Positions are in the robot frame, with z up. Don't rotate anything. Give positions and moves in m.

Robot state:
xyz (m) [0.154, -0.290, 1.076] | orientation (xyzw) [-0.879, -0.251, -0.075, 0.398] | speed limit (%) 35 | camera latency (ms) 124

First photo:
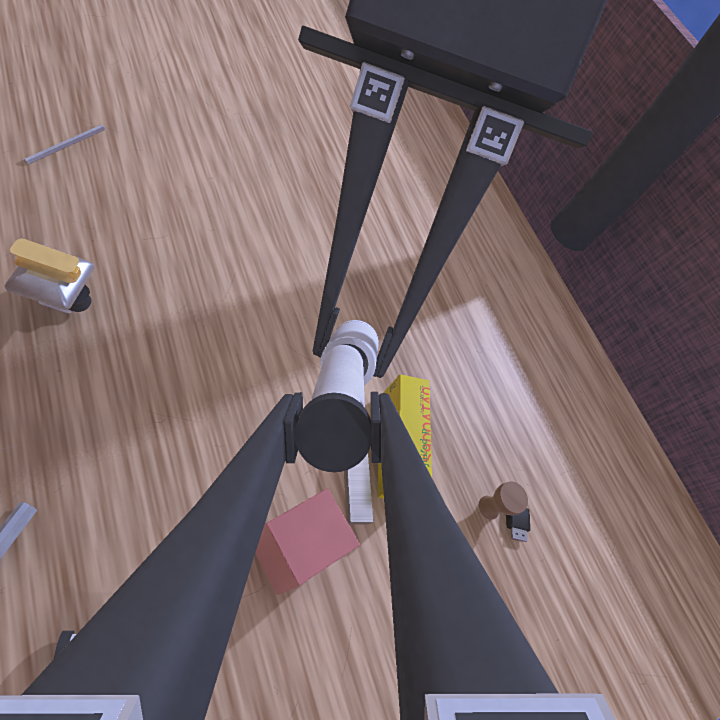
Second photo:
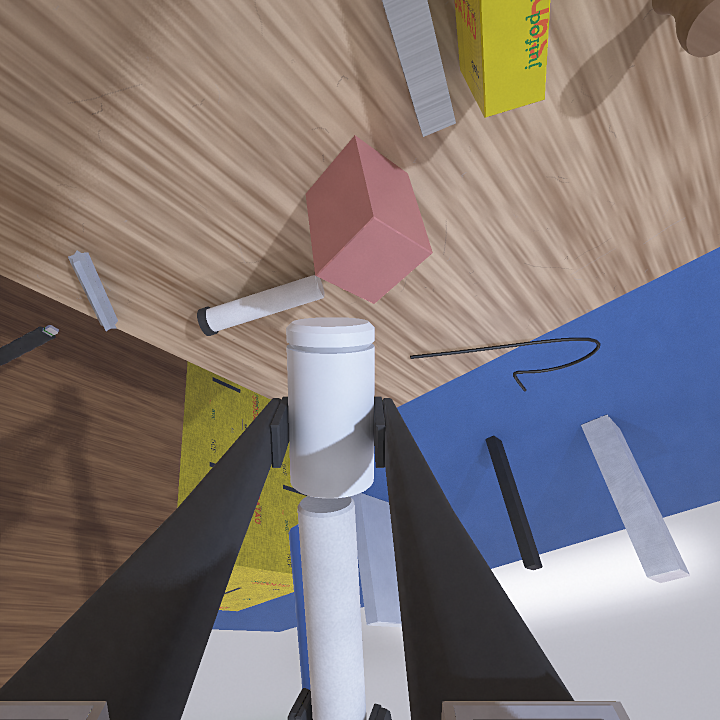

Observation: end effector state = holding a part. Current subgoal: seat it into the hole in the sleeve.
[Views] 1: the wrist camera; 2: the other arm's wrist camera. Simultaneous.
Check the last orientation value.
[-0.879, -0.251, -0.075, 0.398]

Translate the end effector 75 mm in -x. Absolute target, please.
[0.079, -0.290, 1.076]
